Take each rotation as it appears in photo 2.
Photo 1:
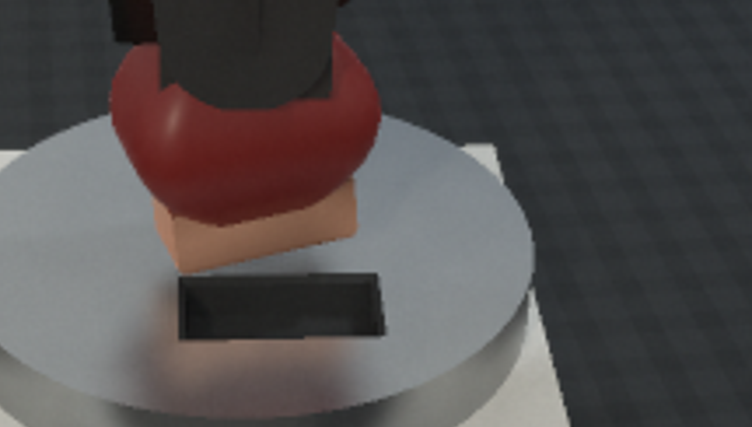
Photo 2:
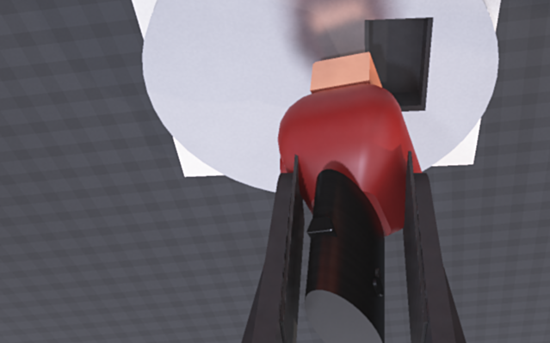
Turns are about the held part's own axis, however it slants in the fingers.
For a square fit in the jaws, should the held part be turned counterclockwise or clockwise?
clockwise

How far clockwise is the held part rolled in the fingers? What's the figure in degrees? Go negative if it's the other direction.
-16
